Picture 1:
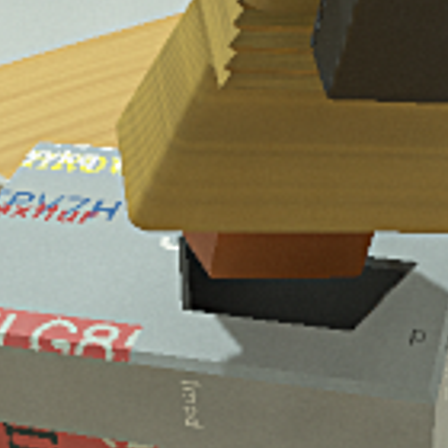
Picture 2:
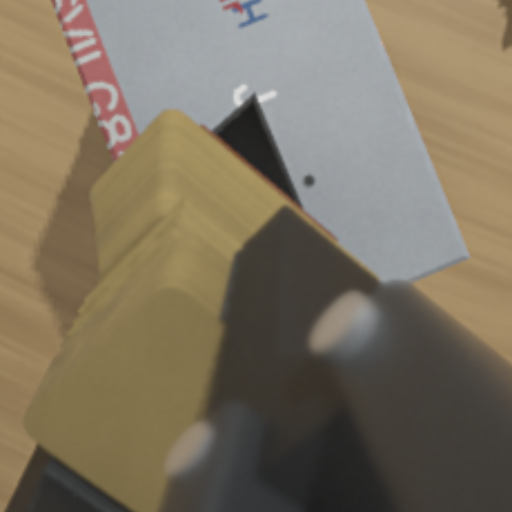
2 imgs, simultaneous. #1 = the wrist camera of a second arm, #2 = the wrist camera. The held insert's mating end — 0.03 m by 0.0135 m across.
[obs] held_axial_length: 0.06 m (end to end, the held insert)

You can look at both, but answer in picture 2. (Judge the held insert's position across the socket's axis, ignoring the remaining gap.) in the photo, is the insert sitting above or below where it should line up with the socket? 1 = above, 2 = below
1
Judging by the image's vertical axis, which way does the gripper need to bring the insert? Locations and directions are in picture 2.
Down
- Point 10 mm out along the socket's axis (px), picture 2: (243, 213)
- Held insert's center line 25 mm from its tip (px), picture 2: (227, 280)
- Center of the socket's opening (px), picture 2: (247, 205)
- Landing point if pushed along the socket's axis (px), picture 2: (247, 201)
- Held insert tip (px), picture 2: (244, 206)
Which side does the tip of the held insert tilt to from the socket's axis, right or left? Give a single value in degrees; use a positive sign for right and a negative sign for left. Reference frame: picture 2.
2
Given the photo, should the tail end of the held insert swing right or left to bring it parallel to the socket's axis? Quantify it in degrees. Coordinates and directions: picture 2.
2° right
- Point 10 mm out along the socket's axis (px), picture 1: (279, 221)
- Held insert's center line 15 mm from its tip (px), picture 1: (297, 160)
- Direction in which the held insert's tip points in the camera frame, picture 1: [-0.15, 0.60, 0.78]
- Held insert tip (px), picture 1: (275, 242)
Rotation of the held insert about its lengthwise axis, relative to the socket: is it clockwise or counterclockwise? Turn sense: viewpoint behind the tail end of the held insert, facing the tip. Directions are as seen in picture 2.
Counterclockwise
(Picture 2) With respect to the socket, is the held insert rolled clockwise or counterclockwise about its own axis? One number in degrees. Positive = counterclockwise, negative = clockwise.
25
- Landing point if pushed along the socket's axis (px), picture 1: (277, 281)
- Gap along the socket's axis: 7 mm
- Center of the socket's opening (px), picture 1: (281, 282)
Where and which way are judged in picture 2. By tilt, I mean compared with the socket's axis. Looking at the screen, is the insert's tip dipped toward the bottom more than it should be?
No
